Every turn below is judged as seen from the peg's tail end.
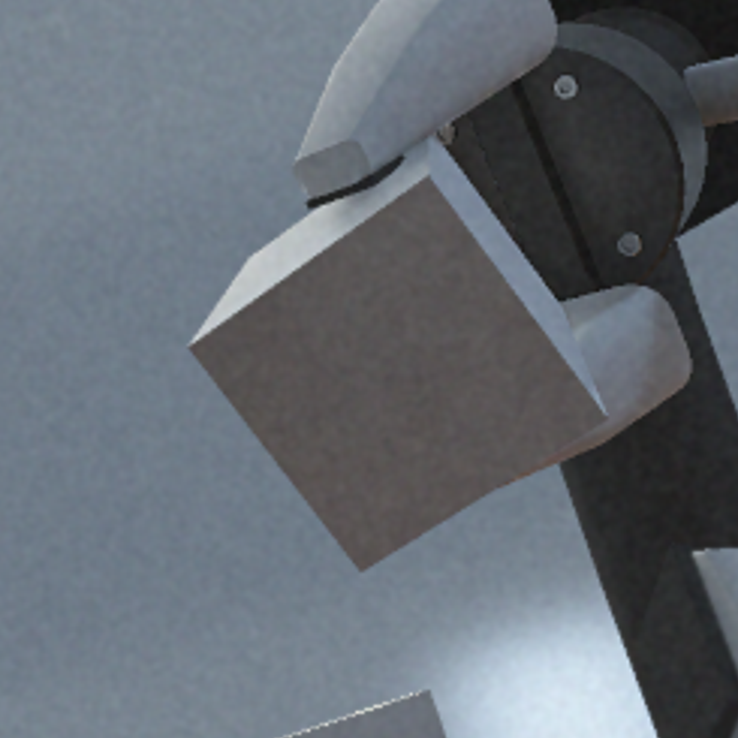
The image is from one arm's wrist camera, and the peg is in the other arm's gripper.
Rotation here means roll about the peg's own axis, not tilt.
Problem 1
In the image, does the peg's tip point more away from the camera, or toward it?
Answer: toward
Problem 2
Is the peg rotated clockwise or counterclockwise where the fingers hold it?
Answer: clockwise
